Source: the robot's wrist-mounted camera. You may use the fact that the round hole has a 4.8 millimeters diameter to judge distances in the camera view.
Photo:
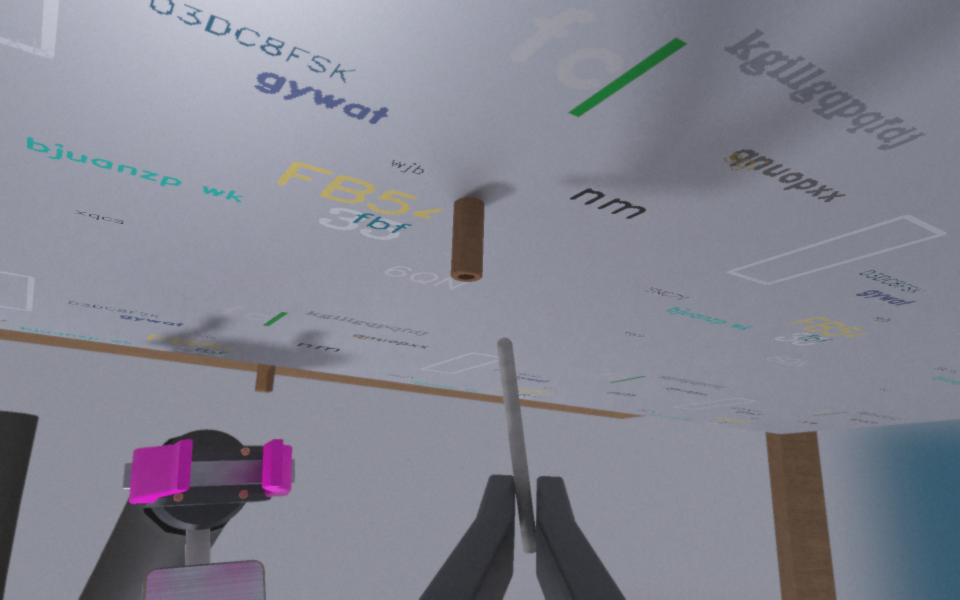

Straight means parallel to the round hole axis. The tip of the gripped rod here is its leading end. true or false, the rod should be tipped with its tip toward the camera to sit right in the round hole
false
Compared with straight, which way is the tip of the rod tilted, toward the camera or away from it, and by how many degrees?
Toward the camera, 26°
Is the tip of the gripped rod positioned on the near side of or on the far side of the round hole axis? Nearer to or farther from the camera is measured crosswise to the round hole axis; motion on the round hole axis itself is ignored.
Far side
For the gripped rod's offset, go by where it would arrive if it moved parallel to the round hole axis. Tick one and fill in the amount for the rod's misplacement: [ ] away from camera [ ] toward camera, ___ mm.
Away from camera, 1.4 mm
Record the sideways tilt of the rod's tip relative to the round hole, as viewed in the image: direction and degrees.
Left, 9°
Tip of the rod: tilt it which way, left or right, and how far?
9° to the right
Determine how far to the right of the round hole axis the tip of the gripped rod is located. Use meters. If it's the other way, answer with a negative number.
+0.0105
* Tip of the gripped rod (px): (503, 337)
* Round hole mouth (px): (466, 277)
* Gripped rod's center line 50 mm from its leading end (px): (525, 512)
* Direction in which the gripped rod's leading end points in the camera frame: [-0.13, -0.98, -0.15]
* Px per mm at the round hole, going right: 3.7
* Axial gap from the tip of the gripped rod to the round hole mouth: 0.0163 m
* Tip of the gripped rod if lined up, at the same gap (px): (464, 335)
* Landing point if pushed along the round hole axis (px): (504, 280)
